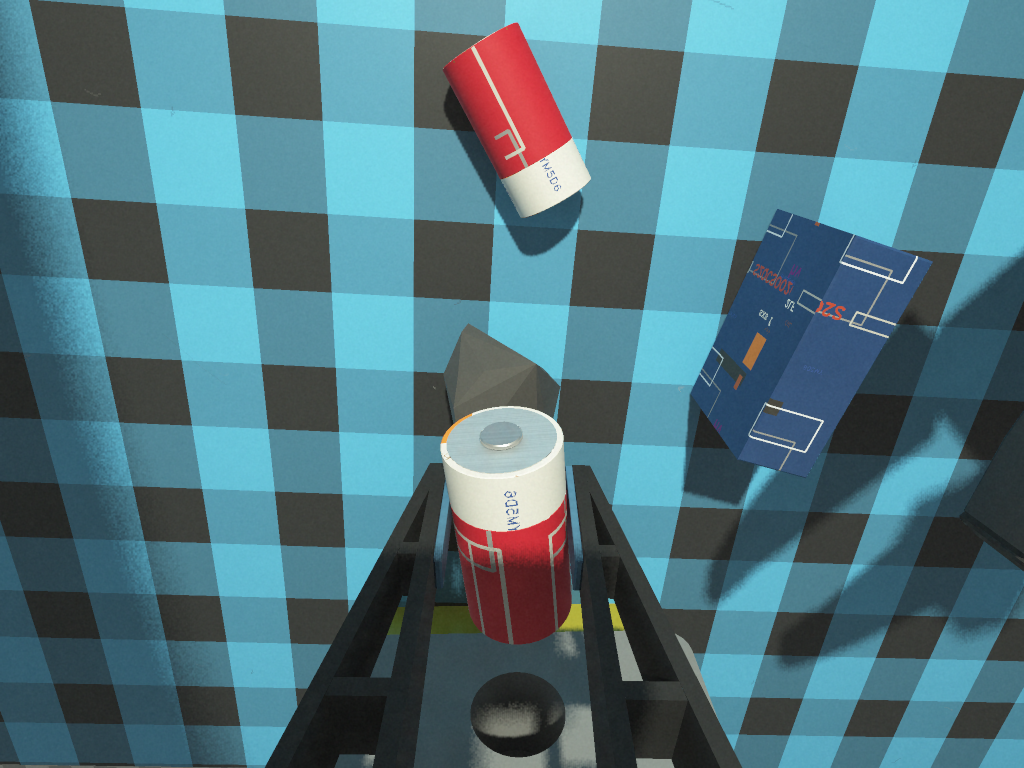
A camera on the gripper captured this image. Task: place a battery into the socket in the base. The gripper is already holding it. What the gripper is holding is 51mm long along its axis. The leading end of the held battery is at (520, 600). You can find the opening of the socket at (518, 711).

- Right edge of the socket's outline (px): (565, 713)
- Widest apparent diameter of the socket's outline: 95 px
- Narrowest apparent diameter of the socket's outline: 85 px
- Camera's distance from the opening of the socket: 19.3 cm
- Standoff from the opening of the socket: 39.9 mm
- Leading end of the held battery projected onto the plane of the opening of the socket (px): (517, 711)
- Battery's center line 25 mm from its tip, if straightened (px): (521, 518)
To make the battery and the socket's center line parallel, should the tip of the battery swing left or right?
Left
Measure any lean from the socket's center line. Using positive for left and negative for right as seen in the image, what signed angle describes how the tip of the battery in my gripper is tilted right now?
-5°
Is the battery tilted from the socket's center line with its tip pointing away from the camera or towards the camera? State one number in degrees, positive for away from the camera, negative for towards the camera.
7
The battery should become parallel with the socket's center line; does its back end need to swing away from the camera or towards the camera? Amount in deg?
7 degrees away
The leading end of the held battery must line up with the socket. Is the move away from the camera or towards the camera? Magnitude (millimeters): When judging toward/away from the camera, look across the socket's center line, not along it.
0.0 mm
